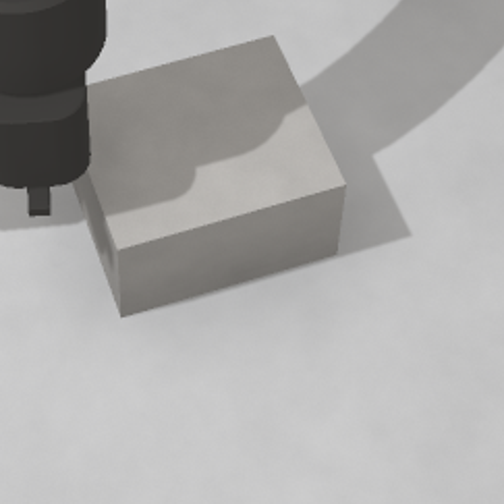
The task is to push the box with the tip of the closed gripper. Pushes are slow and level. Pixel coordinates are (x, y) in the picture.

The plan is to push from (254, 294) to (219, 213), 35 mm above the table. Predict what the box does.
It slides along with almost no turn.
